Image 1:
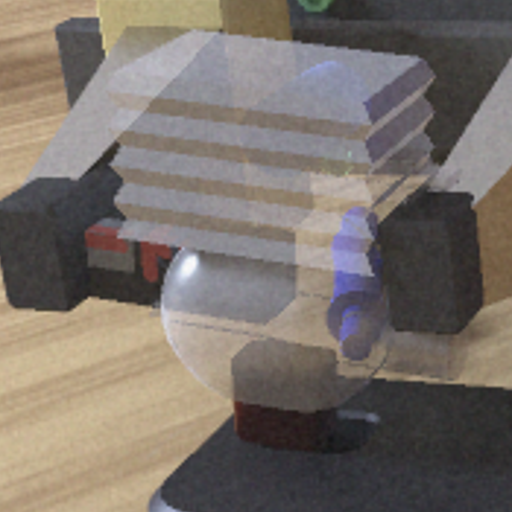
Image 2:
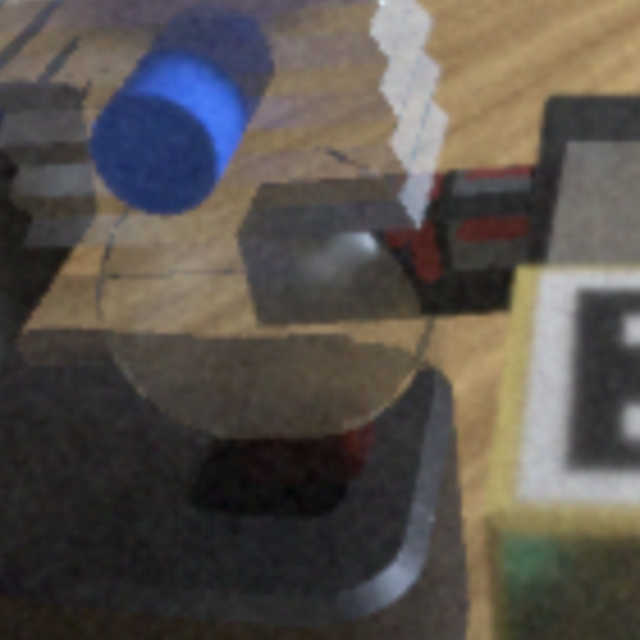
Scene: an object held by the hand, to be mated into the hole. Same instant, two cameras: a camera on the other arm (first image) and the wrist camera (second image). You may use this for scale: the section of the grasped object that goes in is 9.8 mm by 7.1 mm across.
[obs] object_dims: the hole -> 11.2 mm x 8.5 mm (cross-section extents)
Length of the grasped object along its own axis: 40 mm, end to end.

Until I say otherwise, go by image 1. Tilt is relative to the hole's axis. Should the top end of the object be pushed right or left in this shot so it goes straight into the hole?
Left.
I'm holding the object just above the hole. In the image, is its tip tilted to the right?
No
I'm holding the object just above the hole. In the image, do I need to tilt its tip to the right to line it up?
Yes
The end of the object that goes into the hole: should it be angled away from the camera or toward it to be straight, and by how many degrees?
Toward the camera, 3°
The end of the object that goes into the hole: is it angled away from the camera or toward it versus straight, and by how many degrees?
Away from the camera, 3°
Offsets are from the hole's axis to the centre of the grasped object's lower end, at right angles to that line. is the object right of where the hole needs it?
no
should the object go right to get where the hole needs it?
yes
